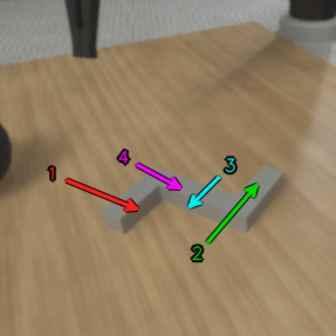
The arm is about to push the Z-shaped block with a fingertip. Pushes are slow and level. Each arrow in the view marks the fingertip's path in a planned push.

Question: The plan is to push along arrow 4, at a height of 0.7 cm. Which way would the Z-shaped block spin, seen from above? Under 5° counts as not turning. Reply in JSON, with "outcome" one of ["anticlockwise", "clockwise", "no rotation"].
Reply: {"outcome": "no rotation"}
